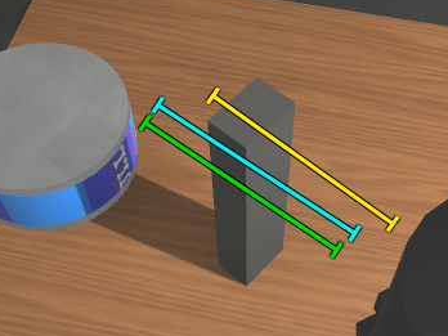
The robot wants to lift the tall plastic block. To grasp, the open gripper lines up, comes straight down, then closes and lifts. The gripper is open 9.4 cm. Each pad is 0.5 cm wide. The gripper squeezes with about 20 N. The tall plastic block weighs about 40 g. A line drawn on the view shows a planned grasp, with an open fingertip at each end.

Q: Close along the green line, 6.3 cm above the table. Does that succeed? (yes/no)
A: yes
